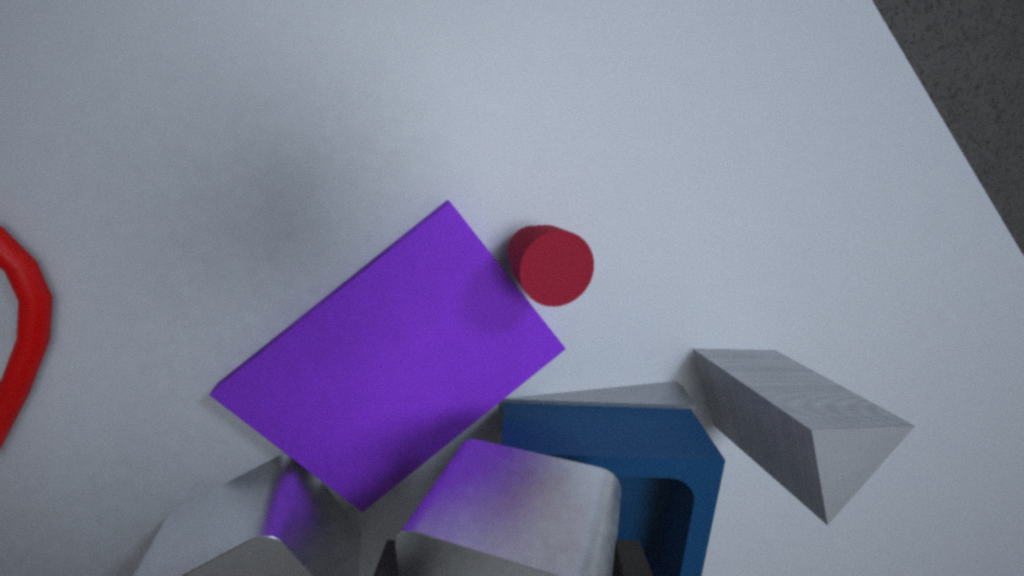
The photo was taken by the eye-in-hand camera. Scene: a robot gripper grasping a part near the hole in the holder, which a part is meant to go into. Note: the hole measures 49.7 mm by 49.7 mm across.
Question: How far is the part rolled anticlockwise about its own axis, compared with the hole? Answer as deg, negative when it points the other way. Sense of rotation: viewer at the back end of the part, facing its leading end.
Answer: +2
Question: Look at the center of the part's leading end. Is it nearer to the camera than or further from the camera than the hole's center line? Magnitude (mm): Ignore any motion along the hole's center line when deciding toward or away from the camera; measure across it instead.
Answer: 20.5 mm nearer
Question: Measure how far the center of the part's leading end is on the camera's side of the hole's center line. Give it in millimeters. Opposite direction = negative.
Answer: +20.5
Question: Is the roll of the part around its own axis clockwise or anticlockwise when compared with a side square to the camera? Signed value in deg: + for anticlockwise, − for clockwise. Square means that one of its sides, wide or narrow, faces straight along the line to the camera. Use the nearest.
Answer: +15
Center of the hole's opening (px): x=603, y=545
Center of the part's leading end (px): x=535, y=519
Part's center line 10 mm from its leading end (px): x=523, y=548
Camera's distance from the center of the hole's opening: 16.1 cm
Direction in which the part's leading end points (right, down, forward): [0.33, -0.31, 0.89]
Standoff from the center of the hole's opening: 7.9 mm
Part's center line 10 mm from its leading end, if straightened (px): x=537, y=549
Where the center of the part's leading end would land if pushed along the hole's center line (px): x=533, y=497
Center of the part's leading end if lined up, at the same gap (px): x=608, y=568
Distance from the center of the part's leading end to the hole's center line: 27.3 mm
